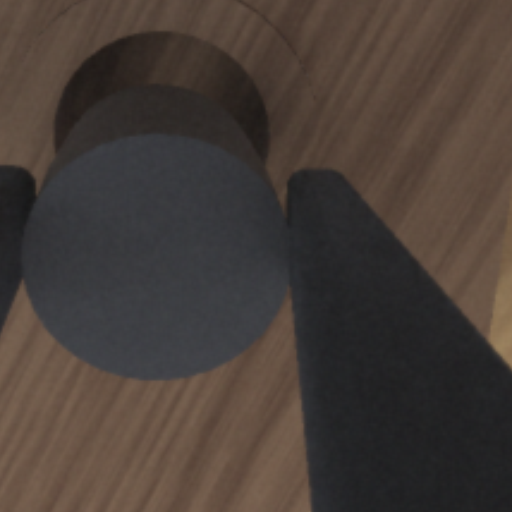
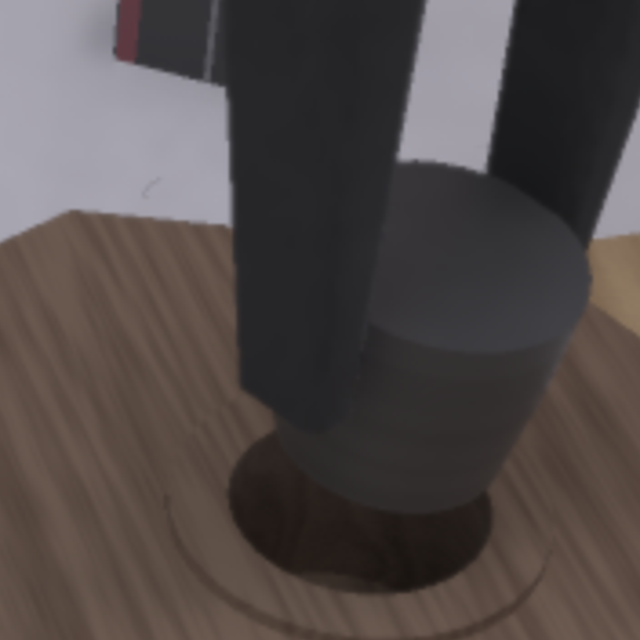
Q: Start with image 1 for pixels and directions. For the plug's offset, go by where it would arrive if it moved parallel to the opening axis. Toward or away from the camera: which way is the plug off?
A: Away from the camera
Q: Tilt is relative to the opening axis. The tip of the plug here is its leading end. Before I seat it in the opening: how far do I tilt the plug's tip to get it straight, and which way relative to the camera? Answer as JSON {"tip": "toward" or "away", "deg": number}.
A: {"tip": "away", "deg": 4}
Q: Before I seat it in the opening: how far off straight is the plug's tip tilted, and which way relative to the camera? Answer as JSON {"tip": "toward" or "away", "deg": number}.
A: {"tip": "toward", "deg": 4}
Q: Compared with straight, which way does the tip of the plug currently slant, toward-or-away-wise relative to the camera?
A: Toward the camera
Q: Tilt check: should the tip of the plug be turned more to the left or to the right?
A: right
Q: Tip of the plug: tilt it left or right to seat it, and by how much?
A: Right by 4°
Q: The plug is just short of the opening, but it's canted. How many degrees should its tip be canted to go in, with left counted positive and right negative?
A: -4°
